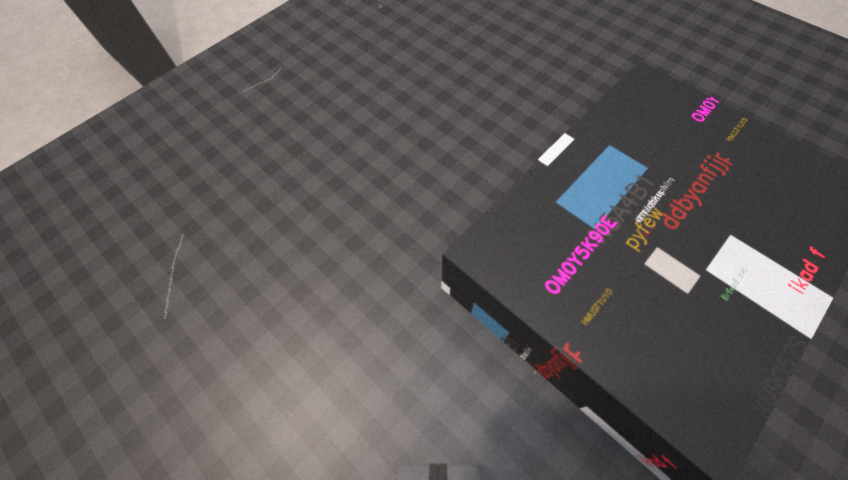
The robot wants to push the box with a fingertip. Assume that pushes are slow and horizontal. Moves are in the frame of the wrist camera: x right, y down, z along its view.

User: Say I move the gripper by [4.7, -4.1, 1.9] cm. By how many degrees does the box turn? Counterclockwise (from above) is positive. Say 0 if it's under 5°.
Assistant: 0

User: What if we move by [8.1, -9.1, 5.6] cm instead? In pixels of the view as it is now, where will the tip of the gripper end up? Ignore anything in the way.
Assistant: [649, 141]
